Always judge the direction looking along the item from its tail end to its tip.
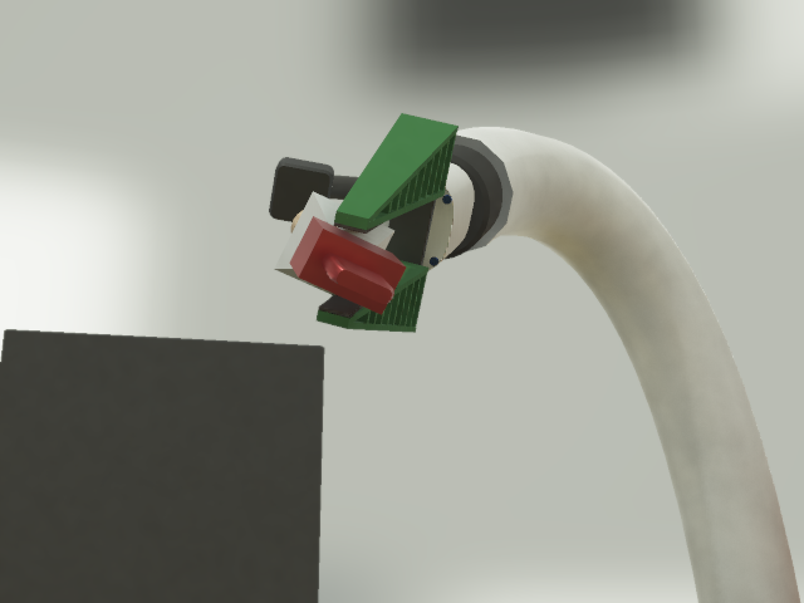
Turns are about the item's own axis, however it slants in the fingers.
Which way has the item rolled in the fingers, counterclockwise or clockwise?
Counterclockwise
